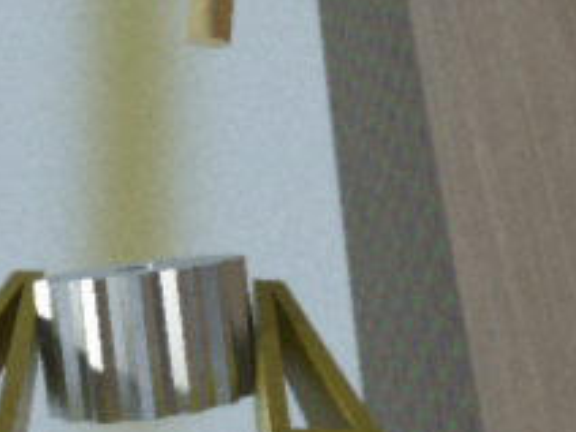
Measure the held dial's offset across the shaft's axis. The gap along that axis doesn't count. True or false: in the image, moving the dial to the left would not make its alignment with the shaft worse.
False

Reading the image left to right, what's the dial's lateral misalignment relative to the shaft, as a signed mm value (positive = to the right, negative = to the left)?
-5.5 mm

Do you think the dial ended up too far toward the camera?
No

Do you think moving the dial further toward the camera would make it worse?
No

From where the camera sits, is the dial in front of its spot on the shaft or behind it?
behind

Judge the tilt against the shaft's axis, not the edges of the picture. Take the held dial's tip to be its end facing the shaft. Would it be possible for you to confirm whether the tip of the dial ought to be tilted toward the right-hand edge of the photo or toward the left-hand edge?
It ought to be tilted toward the right-hand edge.

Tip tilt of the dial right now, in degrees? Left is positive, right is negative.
+11.8°

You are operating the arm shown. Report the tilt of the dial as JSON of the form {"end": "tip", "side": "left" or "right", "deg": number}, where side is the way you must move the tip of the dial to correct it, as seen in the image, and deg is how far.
{"end": "tip", "side": "right", "deg": 11.8}

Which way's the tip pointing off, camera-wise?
Toward the camera.

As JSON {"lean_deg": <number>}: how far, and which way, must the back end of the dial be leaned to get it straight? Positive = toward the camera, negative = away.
{"lean_deg": 6.6}
